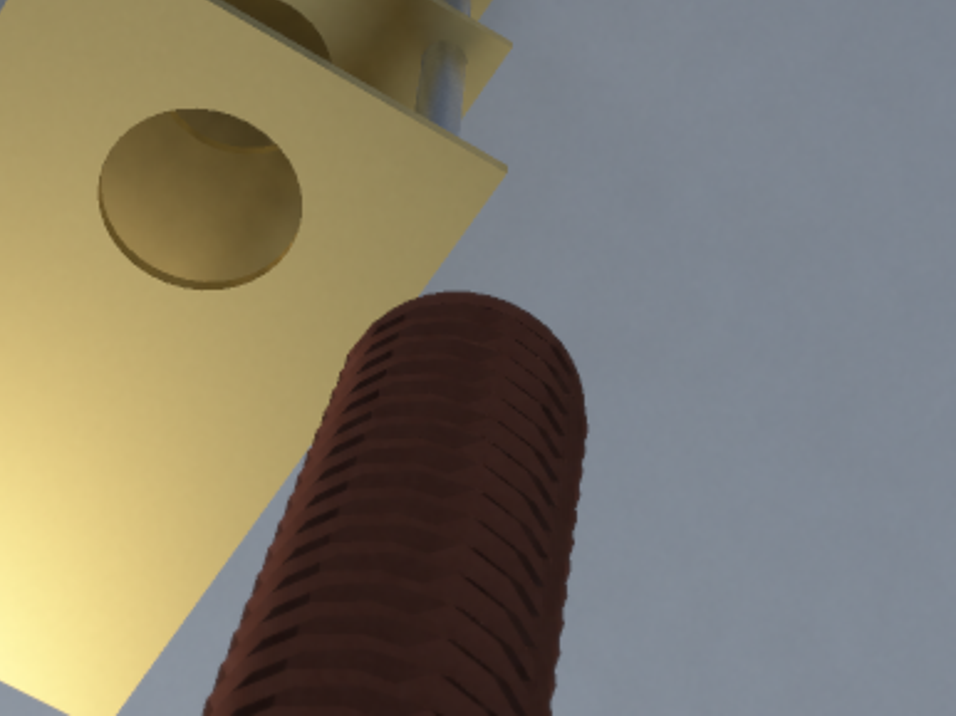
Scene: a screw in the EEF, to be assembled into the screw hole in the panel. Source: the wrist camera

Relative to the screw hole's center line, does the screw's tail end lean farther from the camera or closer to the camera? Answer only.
Closer

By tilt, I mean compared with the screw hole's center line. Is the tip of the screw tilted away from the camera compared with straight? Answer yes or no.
yes

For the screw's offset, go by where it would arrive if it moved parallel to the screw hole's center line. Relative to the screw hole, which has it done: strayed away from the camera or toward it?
toward

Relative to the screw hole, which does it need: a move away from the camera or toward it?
away

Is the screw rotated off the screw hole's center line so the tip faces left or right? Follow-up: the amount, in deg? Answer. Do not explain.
6° right

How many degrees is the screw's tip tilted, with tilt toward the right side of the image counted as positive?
6°

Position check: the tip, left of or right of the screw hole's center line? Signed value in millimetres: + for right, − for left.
26.2

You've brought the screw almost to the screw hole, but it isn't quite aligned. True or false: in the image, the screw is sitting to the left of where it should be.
False

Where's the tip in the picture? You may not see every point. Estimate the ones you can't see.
(464, 400)

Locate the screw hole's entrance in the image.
(200, 201)

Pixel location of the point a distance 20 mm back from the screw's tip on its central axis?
(428, 535)

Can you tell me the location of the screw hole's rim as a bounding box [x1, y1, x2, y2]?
[98, 108, 301, 290]

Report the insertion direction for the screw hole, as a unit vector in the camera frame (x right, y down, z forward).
[0.05, -0.37, 0.93]

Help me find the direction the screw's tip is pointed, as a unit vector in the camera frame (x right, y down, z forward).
[0.14, -0.25, 0.96]

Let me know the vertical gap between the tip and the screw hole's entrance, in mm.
37.8

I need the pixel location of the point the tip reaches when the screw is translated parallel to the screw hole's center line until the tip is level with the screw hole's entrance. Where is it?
(479, 175)

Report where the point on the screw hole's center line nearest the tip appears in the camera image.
(121, 428)
